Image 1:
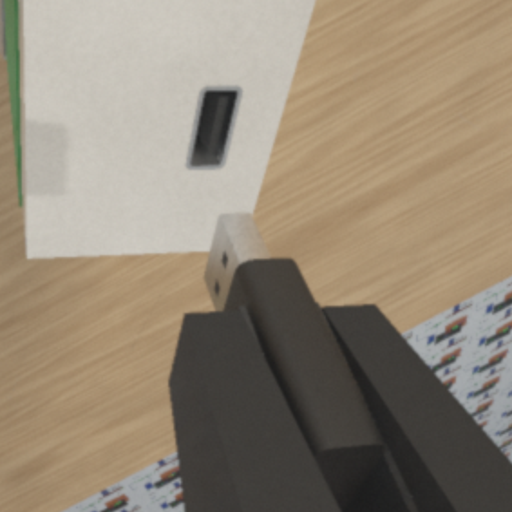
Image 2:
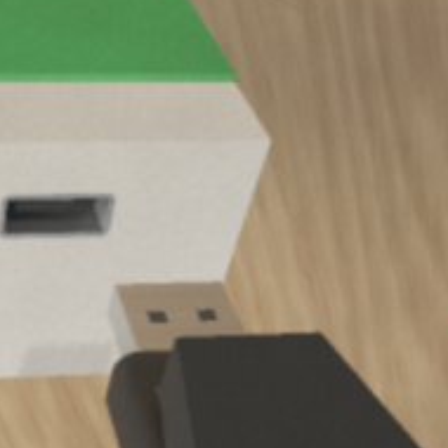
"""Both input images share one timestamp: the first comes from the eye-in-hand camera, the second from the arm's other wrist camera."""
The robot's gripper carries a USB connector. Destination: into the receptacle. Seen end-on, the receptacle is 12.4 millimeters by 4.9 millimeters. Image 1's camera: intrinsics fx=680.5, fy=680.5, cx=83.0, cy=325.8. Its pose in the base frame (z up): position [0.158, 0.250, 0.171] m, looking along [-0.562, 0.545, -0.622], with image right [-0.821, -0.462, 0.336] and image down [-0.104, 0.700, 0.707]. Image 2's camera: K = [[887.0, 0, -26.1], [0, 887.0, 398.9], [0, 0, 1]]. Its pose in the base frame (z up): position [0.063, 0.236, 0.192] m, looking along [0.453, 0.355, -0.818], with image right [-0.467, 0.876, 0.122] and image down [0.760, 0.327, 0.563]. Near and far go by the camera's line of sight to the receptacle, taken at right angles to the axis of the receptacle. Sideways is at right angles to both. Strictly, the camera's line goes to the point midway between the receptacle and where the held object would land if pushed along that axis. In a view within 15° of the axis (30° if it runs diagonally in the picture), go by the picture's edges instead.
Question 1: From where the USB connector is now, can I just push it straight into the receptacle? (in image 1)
No. Shift the USB connector 4.6 mm to the right and 8.1 mm nearer to the camera. Then guide it straight in.

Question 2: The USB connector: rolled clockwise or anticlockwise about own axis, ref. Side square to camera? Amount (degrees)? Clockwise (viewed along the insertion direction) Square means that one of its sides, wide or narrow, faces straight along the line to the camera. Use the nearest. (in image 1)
28° clockwise
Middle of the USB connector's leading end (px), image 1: (225, 245)
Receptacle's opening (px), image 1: (213, 129)
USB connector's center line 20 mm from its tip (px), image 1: (269, 353)
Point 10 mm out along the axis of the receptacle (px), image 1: (230, 169)
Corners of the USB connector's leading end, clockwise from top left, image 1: (218, 212), (250, 211), (231, 275), (202, 277)
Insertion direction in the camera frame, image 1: [-0.12, -0.74, 0.67]
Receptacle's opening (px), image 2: (56, 216)
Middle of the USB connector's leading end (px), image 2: (163, 297)
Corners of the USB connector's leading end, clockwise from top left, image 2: (113, 282), (221, 279), (211, 311), (106, 314)
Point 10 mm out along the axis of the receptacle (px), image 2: (71, 269)
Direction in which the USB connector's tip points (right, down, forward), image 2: [-0.11, -0.72, 0.68]
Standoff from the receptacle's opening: 15.0 mm
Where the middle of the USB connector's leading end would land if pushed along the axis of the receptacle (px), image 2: (131, 215)
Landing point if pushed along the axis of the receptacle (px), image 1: (201, 182)

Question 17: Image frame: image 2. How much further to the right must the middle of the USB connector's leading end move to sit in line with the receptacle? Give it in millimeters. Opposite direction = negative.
-8.4
